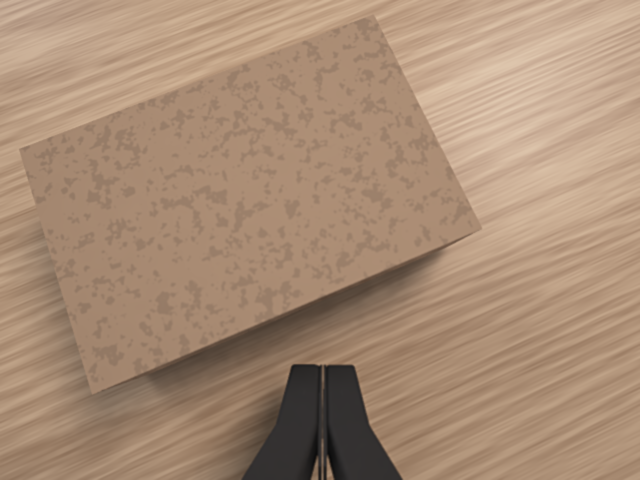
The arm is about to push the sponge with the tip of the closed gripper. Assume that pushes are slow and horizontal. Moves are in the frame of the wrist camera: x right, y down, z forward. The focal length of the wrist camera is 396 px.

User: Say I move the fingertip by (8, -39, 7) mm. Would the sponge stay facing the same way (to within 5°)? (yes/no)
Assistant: no
